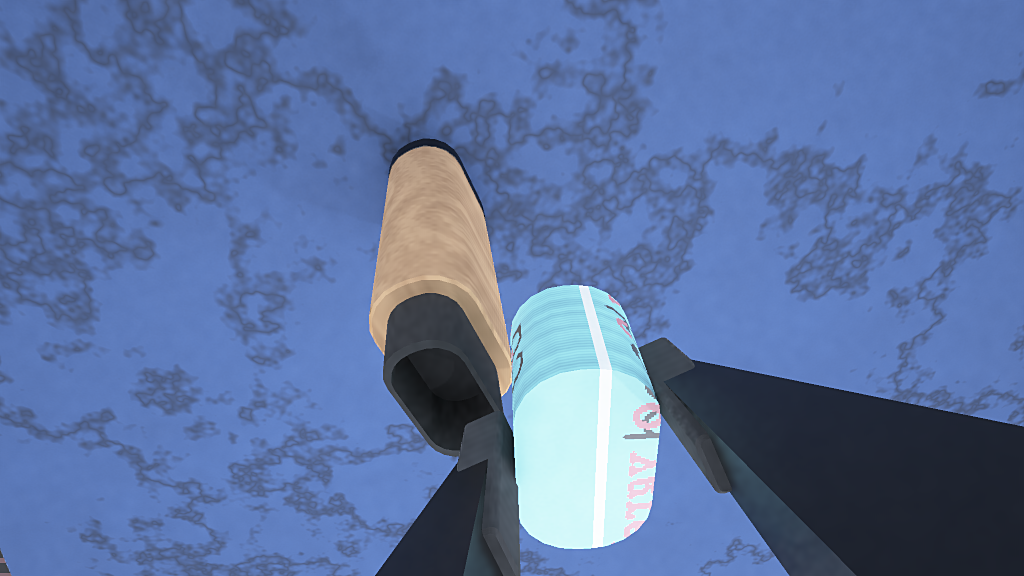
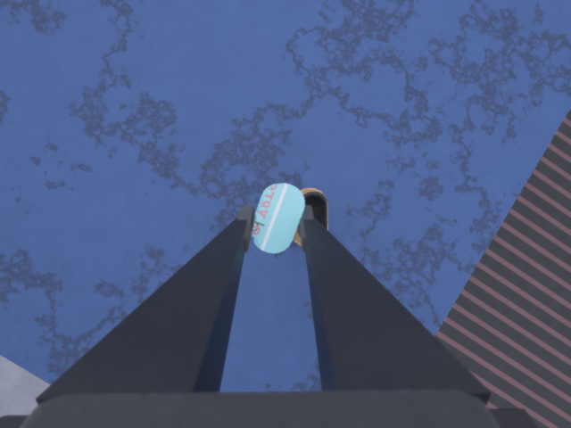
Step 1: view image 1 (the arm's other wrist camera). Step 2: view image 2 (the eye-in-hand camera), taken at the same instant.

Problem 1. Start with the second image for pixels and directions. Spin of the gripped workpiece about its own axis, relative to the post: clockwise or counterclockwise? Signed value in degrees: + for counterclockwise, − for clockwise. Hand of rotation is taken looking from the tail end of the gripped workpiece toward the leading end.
-20
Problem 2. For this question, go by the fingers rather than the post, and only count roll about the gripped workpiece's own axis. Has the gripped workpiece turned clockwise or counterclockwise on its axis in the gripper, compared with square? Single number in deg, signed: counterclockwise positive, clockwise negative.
-21
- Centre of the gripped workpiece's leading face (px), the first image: (568, 370)
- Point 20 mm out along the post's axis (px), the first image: (450, 491)
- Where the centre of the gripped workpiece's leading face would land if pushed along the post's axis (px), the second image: (273, 214)
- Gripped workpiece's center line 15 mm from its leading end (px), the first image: (578, 426)
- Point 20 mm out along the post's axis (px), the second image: (320, 216)
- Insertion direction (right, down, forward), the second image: [-0.07, 0.03, 1.00]
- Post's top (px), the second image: (314, 217)
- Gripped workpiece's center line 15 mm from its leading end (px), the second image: (276, 216)
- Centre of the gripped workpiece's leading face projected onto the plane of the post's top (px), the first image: (566, 363)
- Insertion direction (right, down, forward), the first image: [-0.13, -0.54, 0.83]
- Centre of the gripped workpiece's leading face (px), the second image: (273, 214)
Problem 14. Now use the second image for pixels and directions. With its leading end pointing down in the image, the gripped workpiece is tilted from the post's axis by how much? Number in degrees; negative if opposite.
-6
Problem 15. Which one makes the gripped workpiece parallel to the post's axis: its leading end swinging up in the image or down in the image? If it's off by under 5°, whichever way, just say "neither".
Down
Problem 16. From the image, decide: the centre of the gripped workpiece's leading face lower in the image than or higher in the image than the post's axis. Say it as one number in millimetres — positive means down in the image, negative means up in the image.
-1.7
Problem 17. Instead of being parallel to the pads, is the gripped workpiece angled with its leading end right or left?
Left
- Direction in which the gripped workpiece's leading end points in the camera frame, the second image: [-0.14, -0.08, 0.99]
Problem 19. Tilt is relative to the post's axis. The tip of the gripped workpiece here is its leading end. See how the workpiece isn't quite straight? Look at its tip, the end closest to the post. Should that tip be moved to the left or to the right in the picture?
Right
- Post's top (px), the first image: (447, 402)
